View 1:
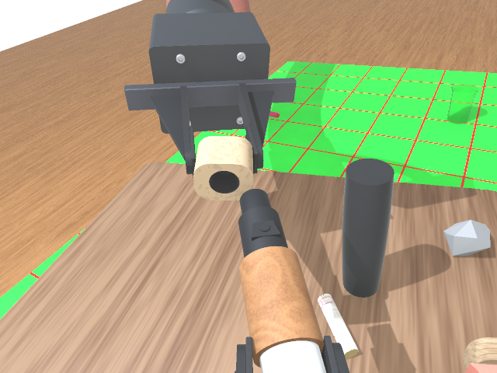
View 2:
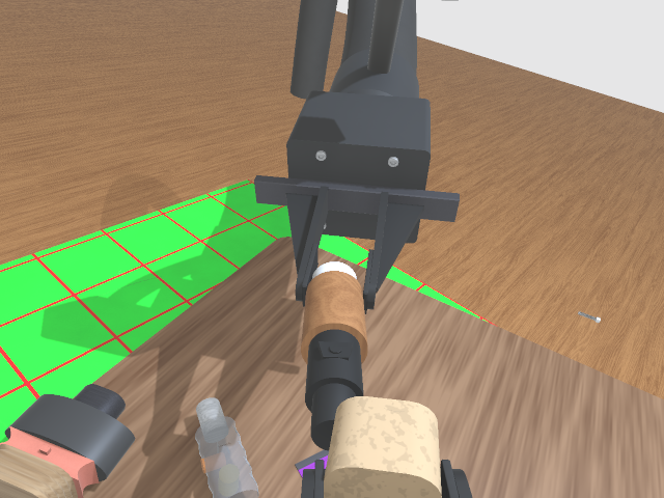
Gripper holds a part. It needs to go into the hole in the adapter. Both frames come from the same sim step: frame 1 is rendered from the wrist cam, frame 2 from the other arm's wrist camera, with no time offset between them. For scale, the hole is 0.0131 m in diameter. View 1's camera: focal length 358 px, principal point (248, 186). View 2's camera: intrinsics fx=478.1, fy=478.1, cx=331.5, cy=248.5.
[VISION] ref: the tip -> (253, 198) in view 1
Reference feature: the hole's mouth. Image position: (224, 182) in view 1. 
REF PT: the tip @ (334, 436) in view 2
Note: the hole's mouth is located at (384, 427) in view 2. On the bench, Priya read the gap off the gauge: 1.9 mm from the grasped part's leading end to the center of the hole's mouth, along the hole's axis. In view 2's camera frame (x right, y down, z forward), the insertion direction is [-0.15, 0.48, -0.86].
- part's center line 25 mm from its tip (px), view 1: (264, 244)
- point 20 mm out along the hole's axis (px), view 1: (222, 217)
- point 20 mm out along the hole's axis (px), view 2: (387, 371)
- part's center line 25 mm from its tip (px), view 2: (334, 370)
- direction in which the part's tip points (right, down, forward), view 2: [0.00, 0.47, -0.88]
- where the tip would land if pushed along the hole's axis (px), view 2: (333, 441)
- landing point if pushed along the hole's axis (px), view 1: (253, 195)
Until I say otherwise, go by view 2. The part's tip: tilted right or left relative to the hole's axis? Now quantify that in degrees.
right, 8 degrees
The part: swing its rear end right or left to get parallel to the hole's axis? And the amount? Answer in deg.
right, 8 degrees
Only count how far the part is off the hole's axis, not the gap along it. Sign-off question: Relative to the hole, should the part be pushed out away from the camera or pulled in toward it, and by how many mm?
In toward the camera, 8.3 mm
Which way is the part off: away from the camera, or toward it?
away
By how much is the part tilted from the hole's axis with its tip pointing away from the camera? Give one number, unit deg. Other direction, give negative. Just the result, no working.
-1
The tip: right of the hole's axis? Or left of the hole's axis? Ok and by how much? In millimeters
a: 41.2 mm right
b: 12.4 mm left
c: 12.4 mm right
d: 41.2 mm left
b
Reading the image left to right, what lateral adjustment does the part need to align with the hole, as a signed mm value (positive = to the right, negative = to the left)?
+12.4 mm
